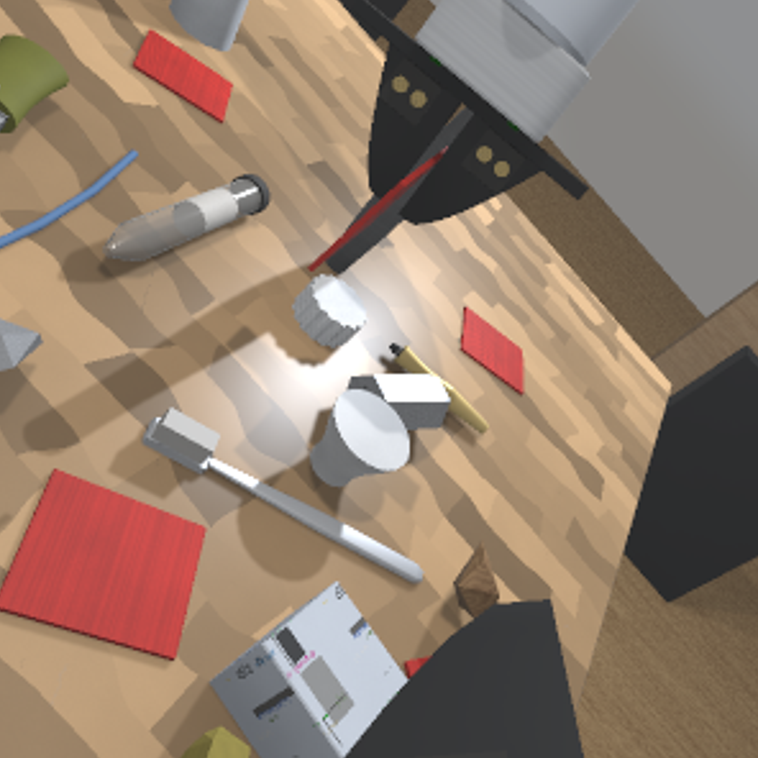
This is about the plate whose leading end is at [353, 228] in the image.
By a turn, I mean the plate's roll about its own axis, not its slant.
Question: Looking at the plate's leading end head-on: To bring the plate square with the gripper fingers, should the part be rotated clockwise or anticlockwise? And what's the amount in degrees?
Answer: 11° anticlockwise

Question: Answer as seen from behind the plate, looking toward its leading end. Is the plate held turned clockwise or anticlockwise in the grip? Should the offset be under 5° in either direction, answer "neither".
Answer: anticlockwise

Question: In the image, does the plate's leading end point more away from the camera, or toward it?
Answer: toward
